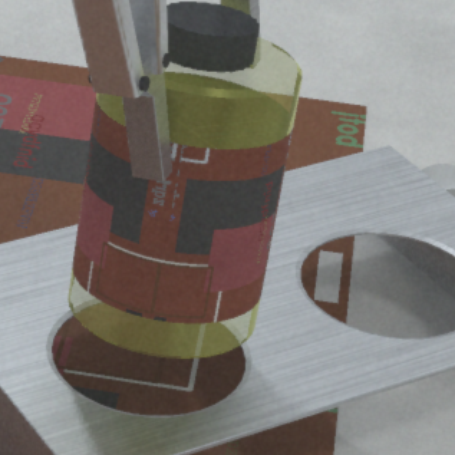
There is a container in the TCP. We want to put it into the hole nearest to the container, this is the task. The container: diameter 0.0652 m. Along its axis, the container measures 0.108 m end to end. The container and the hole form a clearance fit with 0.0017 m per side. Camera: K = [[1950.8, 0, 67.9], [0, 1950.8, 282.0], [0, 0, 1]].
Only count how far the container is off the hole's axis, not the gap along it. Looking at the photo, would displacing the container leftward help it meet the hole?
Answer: Yes

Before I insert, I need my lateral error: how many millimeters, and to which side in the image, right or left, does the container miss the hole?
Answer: 2.7 mm, right

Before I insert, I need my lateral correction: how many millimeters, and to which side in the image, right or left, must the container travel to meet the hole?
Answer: 2.7 mm, left

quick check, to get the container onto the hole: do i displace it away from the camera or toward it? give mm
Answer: away from the camera, 2.6 mm

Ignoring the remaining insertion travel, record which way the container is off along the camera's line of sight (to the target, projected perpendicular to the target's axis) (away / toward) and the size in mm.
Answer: Toward, 2.6 mm

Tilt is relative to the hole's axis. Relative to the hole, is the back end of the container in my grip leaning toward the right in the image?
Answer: Yes

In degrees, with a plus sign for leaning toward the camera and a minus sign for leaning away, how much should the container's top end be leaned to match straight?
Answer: +8°

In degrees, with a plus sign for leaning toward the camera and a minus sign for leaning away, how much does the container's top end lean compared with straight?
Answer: -8°

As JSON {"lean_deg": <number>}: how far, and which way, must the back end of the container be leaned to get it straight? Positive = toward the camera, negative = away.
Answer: {"lean_deg": 8}
